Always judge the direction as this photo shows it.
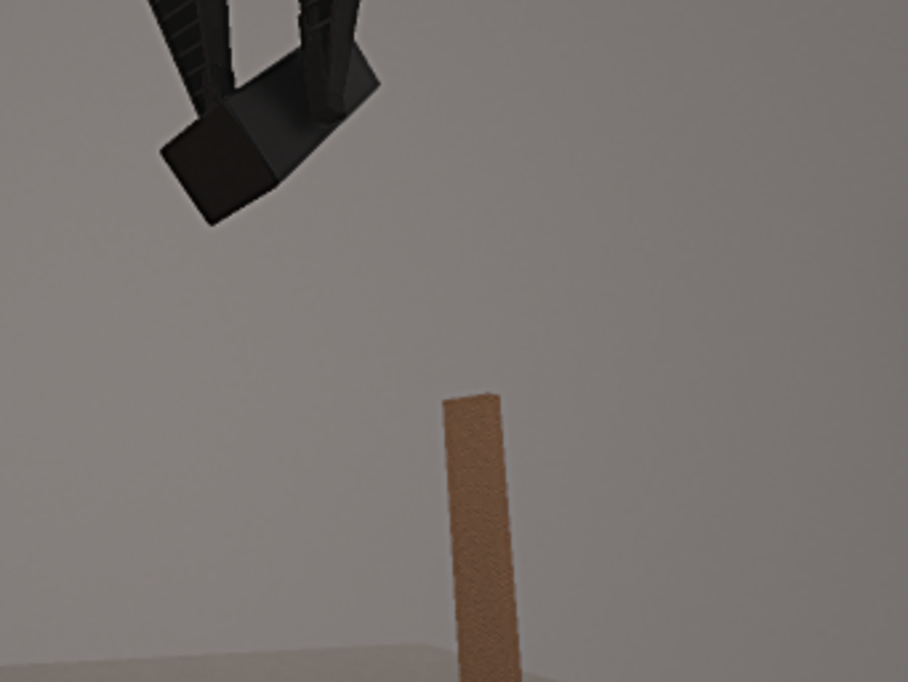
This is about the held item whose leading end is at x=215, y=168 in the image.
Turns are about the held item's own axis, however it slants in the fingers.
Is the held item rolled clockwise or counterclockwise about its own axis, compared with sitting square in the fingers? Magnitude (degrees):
10 degrees counterclockwise

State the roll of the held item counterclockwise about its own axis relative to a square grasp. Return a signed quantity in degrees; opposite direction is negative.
10
